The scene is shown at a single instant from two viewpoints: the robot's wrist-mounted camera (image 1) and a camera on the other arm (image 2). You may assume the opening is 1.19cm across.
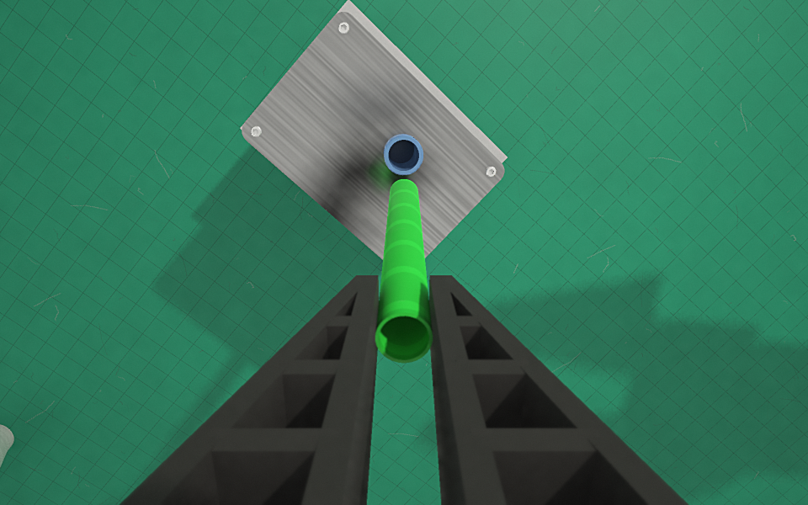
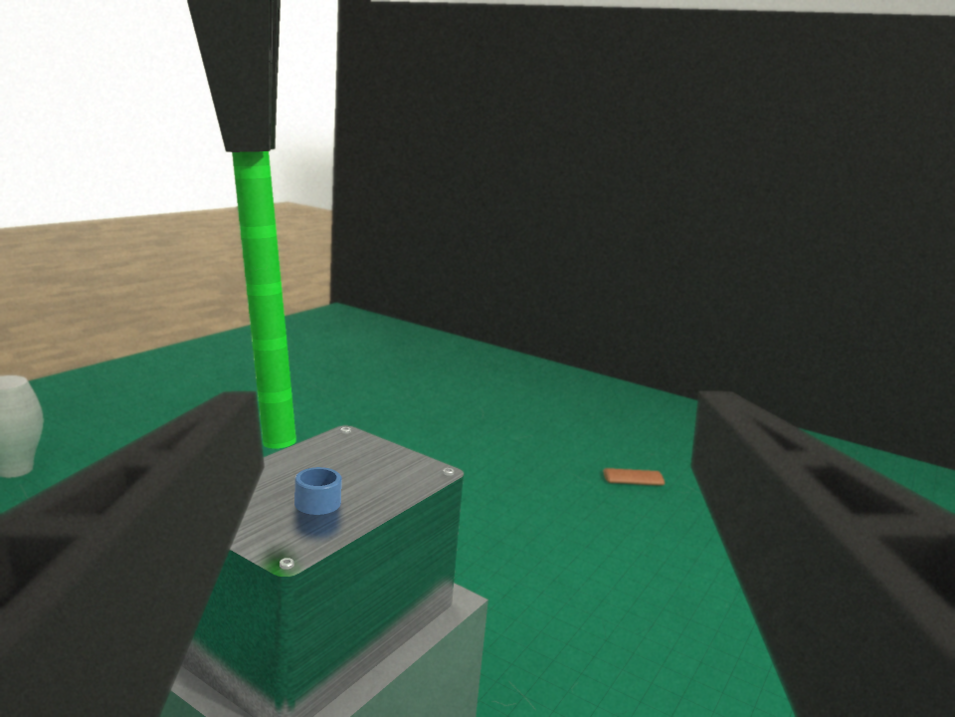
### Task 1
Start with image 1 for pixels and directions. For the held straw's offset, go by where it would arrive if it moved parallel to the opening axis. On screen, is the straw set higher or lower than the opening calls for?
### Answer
lower
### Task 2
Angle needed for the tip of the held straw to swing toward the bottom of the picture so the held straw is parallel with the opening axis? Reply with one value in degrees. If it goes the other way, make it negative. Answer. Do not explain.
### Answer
6
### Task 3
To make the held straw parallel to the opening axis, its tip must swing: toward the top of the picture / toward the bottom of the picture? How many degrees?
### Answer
Down, 6°
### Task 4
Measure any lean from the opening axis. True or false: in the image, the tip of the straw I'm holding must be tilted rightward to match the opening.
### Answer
False
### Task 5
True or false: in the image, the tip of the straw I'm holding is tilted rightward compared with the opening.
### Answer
True
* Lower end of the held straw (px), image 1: (404, 193)
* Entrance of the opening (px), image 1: (403, 155)
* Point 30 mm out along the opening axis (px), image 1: (408, 163)
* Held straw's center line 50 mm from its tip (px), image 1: (404, 237)
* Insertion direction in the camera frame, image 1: [-0.05, -0.26, 0.96]
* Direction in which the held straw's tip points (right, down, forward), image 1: [0.00, -0.35, 0.94]
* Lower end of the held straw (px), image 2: (279, 442)
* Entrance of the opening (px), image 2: (318, 477)
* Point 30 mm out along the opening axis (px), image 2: (320, 393)
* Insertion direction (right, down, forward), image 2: [-0.09, 0.94, 0.32]
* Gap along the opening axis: 0.0124 m
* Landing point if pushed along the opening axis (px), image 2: (279, 476)
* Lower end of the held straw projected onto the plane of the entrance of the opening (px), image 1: (402, 188)
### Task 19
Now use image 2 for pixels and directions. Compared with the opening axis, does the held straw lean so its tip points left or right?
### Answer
Right
